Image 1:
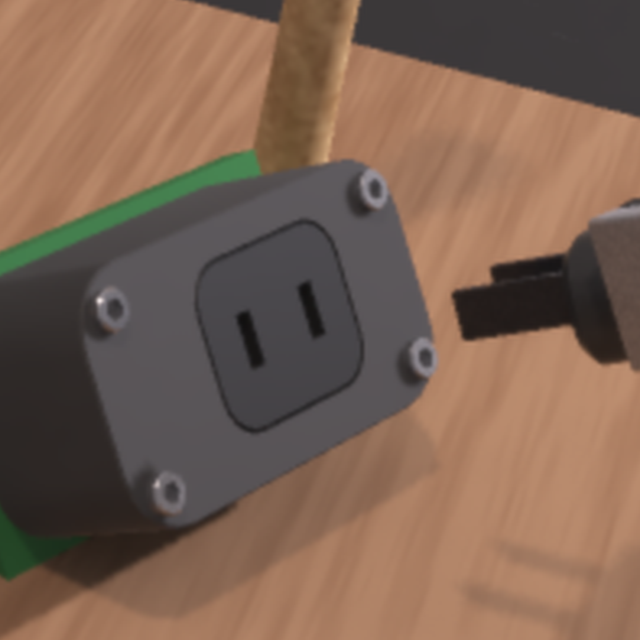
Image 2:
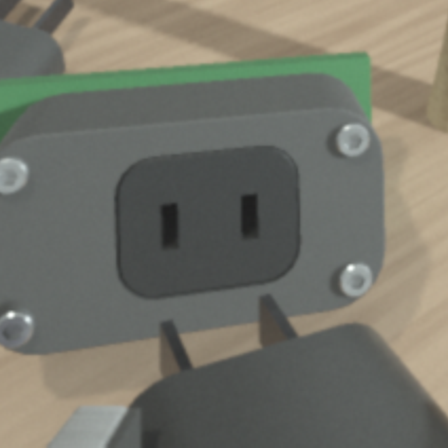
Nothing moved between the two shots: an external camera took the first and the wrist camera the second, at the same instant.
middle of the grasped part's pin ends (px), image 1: (477, 302)
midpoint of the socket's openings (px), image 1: (281, 324)
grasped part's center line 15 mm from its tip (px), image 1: (591, 284)
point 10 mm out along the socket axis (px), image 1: (338, 316)
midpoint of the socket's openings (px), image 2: (210, 221)
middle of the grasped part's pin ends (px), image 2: (216, 329)
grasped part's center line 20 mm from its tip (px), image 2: (265, 424)
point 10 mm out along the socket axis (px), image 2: (209, 249)
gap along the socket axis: 3.16 cm
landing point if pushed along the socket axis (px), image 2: (215, 226)
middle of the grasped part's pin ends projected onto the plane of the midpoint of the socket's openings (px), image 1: (287, 329)
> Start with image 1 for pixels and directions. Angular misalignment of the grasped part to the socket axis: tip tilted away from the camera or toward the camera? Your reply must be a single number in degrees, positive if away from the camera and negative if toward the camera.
-15
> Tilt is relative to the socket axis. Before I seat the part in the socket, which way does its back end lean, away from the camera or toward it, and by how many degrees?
Away from the camera, by 15 degrees.
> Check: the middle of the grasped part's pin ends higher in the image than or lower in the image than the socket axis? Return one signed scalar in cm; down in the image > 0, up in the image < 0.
0.07
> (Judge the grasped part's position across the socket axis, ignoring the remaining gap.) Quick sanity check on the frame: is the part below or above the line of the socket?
Below
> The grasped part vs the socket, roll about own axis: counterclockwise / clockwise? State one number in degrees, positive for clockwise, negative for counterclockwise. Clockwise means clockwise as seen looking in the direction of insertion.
1
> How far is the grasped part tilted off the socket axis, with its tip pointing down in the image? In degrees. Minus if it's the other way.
1
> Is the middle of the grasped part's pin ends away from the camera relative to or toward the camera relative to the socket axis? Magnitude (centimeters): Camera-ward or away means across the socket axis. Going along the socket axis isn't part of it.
away, 0.10 cm
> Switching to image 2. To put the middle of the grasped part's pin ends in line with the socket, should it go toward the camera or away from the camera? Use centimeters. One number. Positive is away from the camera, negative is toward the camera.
-0.08
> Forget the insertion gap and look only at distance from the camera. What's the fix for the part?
Move it toward the camera.
